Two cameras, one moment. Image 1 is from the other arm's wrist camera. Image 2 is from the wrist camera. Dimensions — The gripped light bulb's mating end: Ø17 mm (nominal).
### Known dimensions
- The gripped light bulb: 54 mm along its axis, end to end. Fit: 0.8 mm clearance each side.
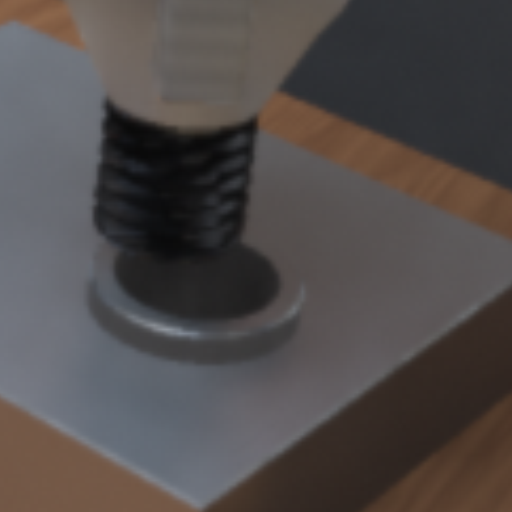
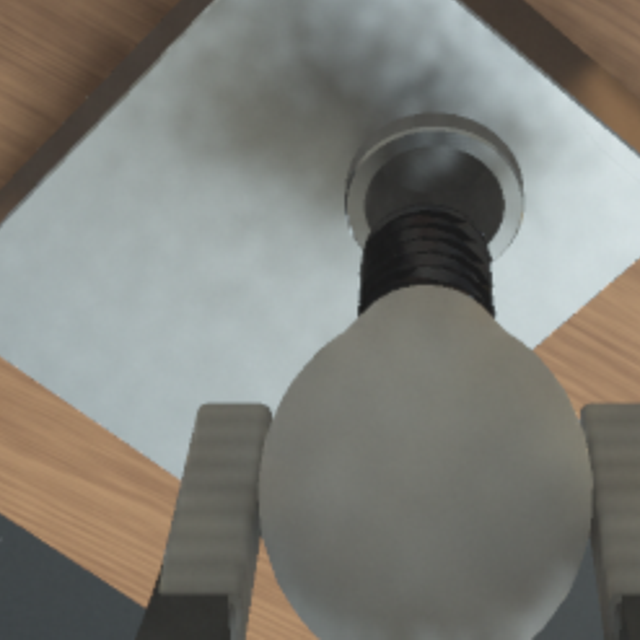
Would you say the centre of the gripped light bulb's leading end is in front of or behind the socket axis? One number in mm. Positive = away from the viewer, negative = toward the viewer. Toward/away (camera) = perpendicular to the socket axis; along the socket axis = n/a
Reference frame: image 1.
0.5
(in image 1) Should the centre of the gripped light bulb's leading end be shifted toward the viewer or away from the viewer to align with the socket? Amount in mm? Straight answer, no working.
Toward, 0.5 mm
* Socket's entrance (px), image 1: (197, 274)
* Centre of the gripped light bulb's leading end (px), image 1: (167, 227)
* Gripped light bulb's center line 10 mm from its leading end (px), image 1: (177, 147)
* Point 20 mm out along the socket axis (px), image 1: (217, 115)
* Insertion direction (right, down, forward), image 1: [-0.08, 0.84, 0.54]
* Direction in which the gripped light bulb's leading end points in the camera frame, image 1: [-0.08, 0.84, 0.54]
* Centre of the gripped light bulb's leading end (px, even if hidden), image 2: (426, 255)
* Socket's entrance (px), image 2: (434, 207)
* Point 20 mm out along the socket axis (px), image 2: (435, 306)
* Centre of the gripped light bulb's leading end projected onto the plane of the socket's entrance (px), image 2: (426, 230)
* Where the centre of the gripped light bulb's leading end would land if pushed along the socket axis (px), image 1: (163, 268)
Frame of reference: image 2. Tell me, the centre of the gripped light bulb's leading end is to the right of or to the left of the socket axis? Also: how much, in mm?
Left, 1.1 mm
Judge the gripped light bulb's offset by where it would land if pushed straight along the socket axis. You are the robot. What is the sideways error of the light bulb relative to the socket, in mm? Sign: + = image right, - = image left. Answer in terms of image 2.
-1.1 mm
